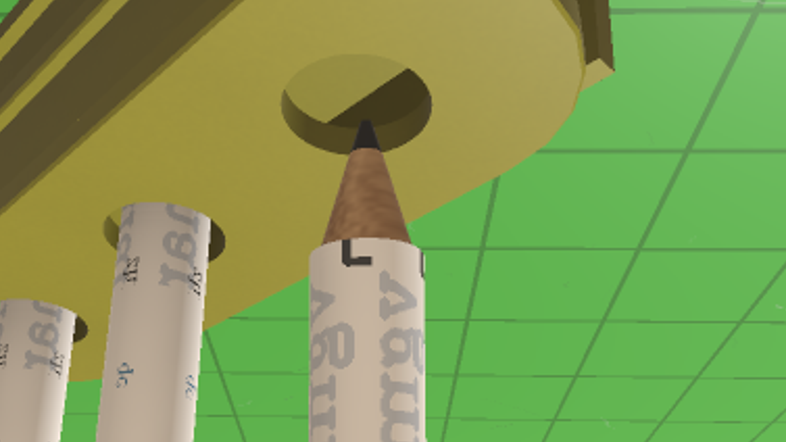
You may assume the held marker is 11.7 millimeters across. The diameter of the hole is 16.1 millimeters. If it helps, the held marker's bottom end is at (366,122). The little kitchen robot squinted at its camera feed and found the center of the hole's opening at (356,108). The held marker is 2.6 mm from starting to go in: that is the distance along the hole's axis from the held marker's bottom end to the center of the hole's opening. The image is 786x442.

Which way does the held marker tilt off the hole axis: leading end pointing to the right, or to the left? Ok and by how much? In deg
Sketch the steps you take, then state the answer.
Leading end at (366,122)
30 mm back along its center line: (367,404)
If it were straight, that would be at (360,385)
The difference has a component of 7.2 px to the right
At about 10.23 px/mm, that's 7.2 / 10.23 = 0.7 mm
Its back end leans asin(0.7 / 30) = 1° that way, so its leading end points to the left
=> Left, 1°

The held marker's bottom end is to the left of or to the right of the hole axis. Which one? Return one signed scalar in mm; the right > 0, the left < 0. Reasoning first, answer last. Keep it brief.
Leading end at (366,122), hole at (356,108)
Gap along the axis ≈ 2.6 mm
Pushed straight in, it lands at (366,101)
Its miss has a component of 10.0 px to the right
Scale that way ≈ 9.42 px/mm
Offset = 10.0 / 9.42 = 1.1 mm
=> +1.1

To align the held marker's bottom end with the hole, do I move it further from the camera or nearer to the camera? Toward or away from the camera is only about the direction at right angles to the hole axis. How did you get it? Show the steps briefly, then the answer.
Leading end at (366,122), hole at (356,108)
Gap along the axis ≈ 2.6 mm
Pushed straight in, it lands at (366,101)
Its miss has a component of 6.7 px nearer to the camera
Scale that way ≈ 6.35 px/mm
Offset = 6.7 / 6.35 = 1.1 mm
=> Further

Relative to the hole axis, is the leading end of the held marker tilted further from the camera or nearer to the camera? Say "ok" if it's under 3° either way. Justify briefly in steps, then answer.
If it were straight, the held marker would be seen about 52° from end-on
It's seen about 64° from end-on
Its back end leans 64 - 52 = 12° further from the camera, so its leading end points nearer to the camera
=> Nearer
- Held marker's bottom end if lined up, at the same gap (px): (355,128)
